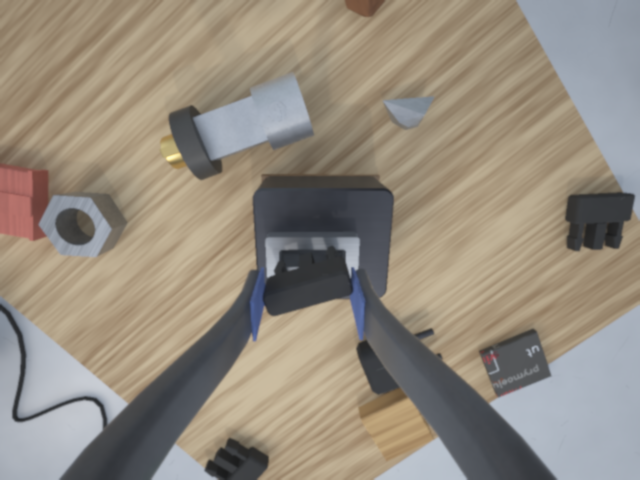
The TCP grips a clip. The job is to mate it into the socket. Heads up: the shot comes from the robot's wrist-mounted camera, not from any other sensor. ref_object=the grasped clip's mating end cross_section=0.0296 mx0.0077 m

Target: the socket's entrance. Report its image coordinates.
(312, 258)

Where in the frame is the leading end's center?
(307, 260)

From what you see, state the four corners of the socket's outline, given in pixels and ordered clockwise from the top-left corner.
(278, 249), (346, 249), (345, 267), (279, 267)

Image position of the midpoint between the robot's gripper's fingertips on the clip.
(307, 283)

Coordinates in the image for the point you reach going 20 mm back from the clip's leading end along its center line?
(307, 280)

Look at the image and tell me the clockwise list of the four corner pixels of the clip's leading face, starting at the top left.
(277, 261), (333, 245), (337, 260), (282, 276)

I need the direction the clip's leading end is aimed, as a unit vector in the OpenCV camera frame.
[-0.04, -0.33, 0.94]

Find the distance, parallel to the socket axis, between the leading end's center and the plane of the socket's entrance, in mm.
0.2 mm

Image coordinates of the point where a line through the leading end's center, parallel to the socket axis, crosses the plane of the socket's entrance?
(307, 260)

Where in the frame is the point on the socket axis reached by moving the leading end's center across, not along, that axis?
(312, 258)

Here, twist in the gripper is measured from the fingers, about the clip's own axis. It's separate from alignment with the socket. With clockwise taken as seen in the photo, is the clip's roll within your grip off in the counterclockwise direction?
Yes

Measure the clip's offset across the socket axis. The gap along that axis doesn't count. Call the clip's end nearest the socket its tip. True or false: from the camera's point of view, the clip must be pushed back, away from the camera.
False

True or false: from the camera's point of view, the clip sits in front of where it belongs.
False

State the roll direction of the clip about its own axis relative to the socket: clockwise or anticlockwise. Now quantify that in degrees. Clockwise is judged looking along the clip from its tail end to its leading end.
anticlockwise, 17°

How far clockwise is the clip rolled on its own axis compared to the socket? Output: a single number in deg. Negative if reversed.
-17

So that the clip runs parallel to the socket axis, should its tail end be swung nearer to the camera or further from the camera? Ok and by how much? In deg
0°
